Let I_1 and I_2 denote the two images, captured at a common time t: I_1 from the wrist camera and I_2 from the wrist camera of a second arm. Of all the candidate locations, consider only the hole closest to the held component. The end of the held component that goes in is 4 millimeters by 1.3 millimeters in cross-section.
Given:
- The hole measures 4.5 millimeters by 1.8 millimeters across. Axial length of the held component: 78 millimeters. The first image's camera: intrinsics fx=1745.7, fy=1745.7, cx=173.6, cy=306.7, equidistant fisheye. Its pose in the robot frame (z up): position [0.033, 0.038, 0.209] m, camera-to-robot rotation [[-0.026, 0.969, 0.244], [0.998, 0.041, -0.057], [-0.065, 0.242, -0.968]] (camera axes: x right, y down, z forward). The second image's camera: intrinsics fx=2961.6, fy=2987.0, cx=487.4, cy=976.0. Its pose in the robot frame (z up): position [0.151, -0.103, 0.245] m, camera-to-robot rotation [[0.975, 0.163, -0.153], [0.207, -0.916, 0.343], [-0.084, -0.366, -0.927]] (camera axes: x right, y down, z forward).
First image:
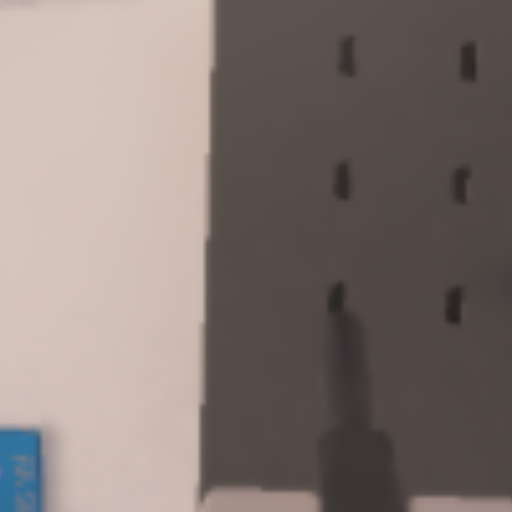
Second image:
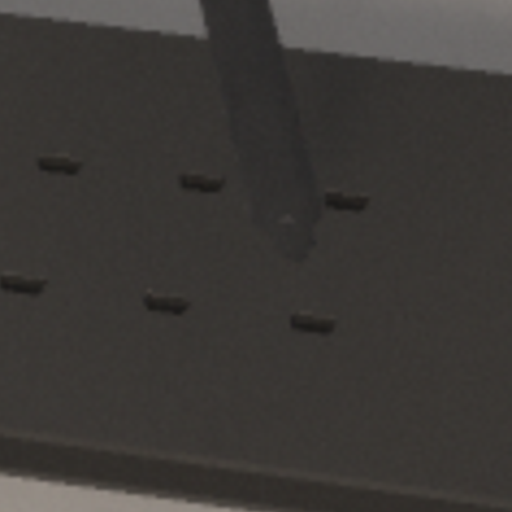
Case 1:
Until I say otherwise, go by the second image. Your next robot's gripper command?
It's lined up and straight, so slide it straight in.
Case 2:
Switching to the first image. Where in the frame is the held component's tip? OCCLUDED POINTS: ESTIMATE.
(339, 322)
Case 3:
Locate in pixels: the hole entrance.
(337, 301)
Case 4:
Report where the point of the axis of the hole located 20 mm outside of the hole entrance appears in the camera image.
(342, 345)
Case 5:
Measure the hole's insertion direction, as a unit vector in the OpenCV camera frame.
[0.07, -0.24, 0.97]
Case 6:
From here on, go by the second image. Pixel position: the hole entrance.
(312, 323)
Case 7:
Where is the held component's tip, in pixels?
(297, 259)
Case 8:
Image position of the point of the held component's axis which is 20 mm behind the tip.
(263, 119)
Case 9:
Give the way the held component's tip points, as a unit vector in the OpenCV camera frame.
[0.08, 0.37, 0.93]
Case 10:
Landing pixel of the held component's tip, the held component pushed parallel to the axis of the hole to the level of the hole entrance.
(312, 323)
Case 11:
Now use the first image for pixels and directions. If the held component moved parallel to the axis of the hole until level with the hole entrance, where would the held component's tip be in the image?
(337, 301)
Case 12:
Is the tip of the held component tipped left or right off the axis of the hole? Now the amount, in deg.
0 degrees
